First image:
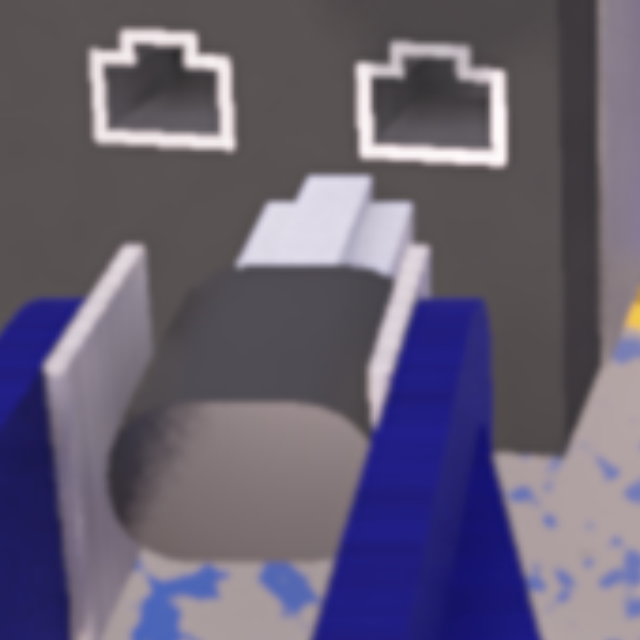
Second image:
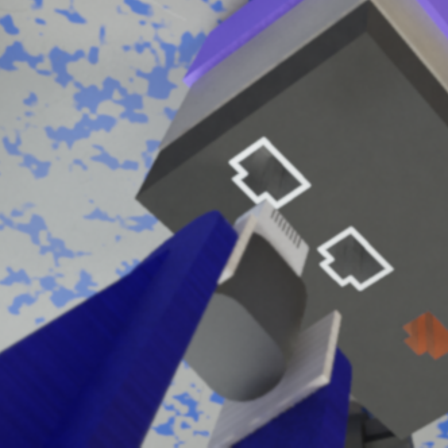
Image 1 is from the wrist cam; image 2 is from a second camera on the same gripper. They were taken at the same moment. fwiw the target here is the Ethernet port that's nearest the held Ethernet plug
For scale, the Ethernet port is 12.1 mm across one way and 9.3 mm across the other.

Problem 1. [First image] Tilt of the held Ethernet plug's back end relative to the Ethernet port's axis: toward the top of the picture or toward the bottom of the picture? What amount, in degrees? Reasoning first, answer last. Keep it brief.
Tip at (343,237)
30 mm back along its center line: (253,459)
If it were straight, that would be at (180,426)
The difference has a component of 30.2 px toward the bottom of the picture
At about 14.2 px/mm, that's 30.2 / 14.2 = 2.1 mm
Its back end leans asin(2.1 / 30) = 4° that way, so its tip points toward the top of the picture
Answer: 4 degrees down

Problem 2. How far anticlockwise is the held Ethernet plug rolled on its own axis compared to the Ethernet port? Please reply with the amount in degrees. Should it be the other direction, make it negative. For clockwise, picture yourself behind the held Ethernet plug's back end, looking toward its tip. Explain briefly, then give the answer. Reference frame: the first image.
Across its tip, its midline runs from (273,237) to (413,237)
Matched to the Ethernet port, that would run from (273,238) to (413,237)
So it's rolled about 0°
Answer: 0

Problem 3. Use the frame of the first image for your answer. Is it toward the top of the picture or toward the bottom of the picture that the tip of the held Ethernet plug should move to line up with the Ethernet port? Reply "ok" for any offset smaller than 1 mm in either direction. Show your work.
Tip at (343,237), Ethernet port at (431,113)
Gap along the axis ≈ 20.5 mm
Pushed straight in, it lands at (419,149)
Its miss has a component of 36.1 px toward the bottom of the picture
Scale that way ≈ 10.1 px/mm
Offset = 36.1 / 10.1 = 3.6 mm
Answer: up

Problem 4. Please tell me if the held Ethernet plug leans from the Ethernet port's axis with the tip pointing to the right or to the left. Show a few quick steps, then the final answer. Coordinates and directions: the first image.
Tip at (343,237)
30 mm back along its center line: (253,459)
If it were straight, that would be at (180,426)
The difference has a component of 68.5 px to the right
At about 14.6 px/mm, that's 68.5 / 14.6 = 4.7 mm
Its back end leans asin(4.7 / 30) = 9° that way, so its tip points to the left
Answer: left

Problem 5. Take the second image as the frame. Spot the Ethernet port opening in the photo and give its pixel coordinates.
(270,173)

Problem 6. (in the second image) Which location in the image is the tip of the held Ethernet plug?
(273,232)

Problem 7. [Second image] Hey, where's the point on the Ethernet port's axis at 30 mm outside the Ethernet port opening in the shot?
(243,274)

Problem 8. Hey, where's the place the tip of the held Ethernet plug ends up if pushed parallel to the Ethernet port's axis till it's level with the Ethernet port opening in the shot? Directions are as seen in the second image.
(288,168)
